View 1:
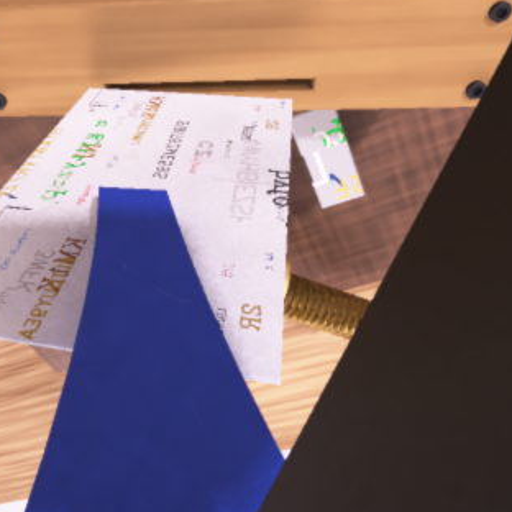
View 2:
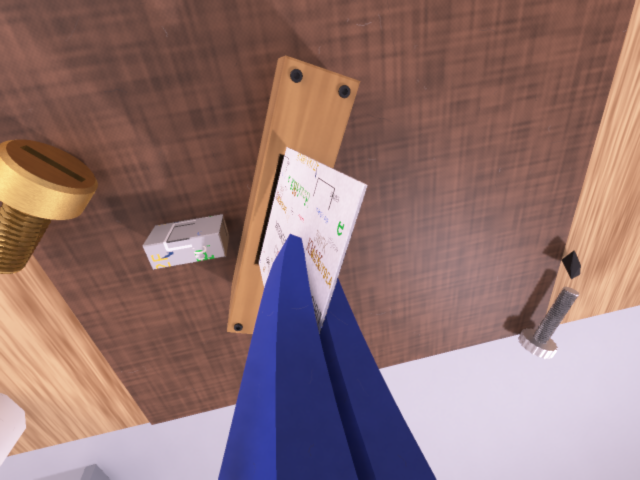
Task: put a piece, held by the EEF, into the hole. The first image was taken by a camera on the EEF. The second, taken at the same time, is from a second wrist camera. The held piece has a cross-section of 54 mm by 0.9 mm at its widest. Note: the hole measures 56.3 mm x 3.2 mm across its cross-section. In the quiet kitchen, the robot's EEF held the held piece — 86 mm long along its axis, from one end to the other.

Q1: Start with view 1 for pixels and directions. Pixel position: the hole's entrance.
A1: (207, 87)
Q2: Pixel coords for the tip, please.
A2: (187, 95)
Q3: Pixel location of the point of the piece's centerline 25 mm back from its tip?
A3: (167, 138)
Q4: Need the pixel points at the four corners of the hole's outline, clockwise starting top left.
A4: (103, 84), (314, 79), (313, 90), (105, 95)
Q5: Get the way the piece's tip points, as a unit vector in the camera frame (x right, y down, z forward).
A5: [0.21, -0.54, 0.81]
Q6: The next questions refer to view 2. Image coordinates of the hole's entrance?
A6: (269, 214)
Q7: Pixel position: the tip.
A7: (272, 208)
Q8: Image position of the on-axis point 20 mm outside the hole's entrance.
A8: (271, 233)
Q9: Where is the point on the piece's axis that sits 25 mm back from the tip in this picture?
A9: (281, 224)
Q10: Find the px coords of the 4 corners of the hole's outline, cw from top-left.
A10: (279, 154), (287, 156), (260, 265), (254, 264)
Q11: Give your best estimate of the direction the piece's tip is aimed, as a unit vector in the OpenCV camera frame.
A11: [-0.25, -0.35, 0.90]
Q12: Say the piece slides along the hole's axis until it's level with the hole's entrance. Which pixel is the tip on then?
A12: (272, 204)
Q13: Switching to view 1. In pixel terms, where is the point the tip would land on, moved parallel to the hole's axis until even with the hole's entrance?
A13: (188, 87)
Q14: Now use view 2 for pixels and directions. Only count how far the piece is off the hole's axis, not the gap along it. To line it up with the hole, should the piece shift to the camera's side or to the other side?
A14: the other side
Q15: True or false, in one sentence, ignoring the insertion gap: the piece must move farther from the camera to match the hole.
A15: True, it must move farther from the camera.
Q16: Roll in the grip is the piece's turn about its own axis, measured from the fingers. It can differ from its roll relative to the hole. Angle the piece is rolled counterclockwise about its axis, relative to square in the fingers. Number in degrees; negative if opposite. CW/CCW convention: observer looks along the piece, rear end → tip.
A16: 9.8
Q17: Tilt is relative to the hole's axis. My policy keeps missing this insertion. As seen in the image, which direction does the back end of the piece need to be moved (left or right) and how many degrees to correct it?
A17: Left, 5.1 degrees
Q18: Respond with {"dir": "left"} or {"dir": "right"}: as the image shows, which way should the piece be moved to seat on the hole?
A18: {"dir": "left"}
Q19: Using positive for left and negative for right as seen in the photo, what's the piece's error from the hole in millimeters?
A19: -2 mm
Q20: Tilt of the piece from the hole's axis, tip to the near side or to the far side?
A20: Far side
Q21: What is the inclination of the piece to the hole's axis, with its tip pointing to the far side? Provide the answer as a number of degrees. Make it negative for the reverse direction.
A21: 7.1
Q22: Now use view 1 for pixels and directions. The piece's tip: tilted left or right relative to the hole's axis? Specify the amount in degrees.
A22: 8.5° right
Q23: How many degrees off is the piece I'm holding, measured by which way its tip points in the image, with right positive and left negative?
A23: 8.5°
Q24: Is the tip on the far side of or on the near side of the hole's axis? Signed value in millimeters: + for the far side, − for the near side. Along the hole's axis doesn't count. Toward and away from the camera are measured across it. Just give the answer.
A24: 0
